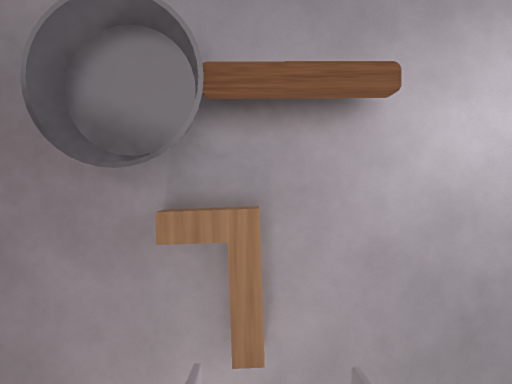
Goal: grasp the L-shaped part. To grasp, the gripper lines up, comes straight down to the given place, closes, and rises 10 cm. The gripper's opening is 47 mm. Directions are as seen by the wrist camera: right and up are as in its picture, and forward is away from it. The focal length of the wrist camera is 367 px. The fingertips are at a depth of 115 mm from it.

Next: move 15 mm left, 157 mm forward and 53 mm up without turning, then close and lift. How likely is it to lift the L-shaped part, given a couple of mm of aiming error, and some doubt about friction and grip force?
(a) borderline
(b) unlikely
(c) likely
b
